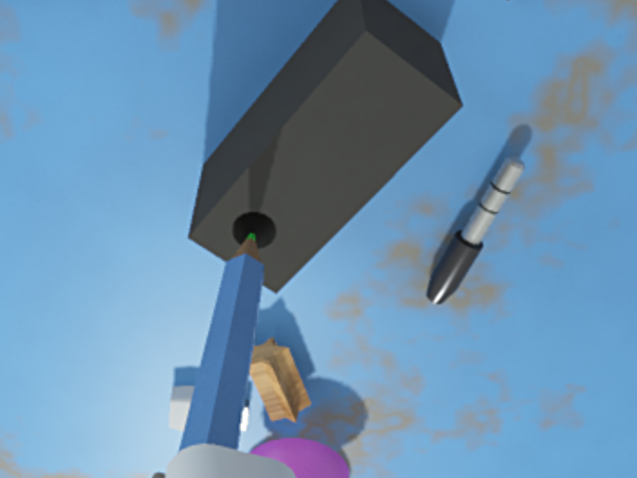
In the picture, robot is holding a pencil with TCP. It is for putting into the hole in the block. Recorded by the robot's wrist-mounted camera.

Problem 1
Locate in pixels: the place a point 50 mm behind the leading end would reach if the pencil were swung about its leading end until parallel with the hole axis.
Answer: [240, 360]
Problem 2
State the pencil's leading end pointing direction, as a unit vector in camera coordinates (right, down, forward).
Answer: [0.11, -0.41, 0.90]
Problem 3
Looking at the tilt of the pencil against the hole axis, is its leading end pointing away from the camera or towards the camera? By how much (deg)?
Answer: away, 10.3 degrees
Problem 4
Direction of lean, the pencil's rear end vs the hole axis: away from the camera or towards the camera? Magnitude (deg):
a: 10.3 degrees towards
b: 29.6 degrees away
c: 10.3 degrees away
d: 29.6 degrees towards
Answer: a
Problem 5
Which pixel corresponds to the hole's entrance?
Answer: [254, 230]
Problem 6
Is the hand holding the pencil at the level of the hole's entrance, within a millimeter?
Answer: yes
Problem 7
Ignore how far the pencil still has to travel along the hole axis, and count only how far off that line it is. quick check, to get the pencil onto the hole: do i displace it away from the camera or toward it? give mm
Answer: toward the camera, 1.4 mm
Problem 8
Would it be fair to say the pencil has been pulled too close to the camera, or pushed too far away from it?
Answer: pushed
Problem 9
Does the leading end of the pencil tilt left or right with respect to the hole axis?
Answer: right
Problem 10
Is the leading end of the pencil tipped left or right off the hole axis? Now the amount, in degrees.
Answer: right, 2.3 degrees
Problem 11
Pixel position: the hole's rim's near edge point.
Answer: [255, 211]
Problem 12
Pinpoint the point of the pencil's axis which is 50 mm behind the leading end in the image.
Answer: [233, 326]
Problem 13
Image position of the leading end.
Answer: [251, 235]
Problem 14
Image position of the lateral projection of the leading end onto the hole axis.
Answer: [254, 231]
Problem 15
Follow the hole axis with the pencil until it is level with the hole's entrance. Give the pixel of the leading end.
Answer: [252, 234]
